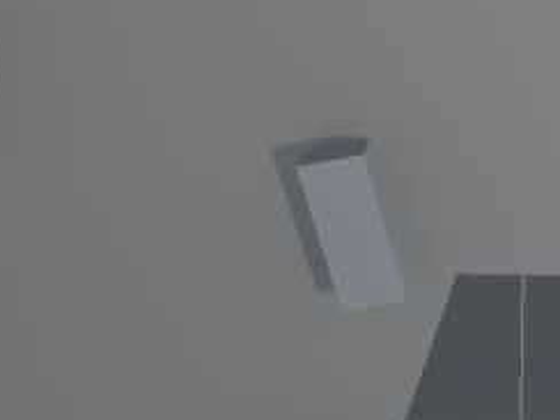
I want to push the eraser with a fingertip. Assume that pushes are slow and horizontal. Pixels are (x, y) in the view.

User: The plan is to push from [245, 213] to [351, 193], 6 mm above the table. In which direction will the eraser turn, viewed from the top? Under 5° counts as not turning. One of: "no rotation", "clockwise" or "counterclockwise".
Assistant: clockwise
